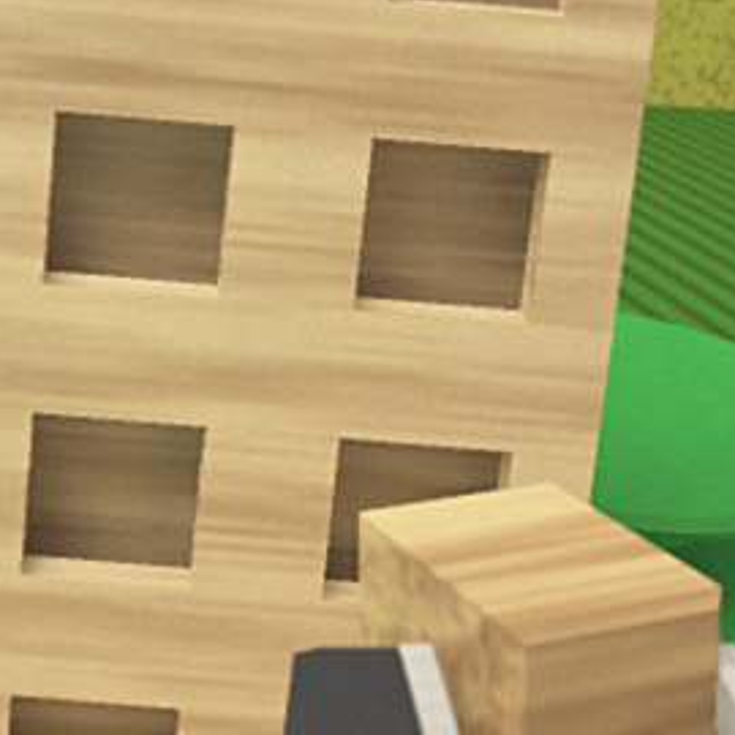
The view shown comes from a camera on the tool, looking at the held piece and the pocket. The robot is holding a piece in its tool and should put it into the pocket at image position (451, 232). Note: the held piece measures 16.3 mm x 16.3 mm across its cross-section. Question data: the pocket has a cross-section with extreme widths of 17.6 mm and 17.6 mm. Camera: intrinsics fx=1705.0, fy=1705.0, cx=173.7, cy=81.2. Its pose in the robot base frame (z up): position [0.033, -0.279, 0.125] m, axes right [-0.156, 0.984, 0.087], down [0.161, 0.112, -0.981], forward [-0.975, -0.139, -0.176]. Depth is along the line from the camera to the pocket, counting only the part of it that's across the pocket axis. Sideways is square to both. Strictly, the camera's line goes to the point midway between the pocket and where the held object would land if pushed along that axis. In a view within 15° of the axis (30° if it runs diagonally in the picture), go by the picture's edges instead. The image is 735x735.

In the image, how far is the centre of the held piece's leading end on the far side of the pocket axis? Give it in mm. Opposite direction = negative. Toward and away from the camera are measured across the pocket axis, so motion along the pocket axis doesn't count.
+13
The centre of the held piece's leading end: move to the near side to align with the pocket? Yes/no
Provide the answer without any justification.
Yes
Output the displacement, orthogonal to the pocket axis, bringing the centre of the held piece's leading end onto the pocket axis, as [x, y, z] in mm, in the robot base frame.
[-0.8, 4.9, 17.3]
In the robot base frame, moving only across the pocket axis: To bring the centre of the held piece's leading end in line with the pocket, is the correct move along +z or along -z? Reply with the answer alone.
+z
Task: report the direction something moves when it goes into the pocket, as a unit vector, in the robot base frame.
[-0.99, -0.16, 0.00]
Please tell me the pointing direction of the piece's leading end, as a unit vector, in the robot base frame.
[-0.87, -0.48, -0.08]
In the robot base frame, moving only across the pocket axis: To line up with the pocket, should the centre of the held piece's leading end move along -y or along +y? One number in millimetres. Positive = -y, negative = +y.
-5
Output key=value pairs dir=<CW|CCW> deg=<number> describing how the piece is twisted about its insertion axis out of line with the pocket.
dir=CCW deg=5
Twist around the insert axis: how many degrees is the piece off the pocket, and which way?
5°, counterclockwise
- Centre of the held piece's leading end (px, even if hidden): (449, 595)
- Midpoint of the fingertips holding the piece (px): (565, 671)
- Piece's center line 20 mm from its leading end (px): (603, 719)
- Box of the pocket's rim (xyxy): [353, 137, 551, 325]
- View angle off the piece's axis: 38°
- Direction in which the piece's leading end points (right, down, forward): [-0.35, -0.12, 0.93]
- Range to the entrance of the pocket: 17.1 cm
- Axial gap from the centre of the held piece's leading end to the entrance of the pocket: 43 mm
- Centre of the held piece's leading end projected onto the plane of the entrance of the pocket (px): (382, 394)
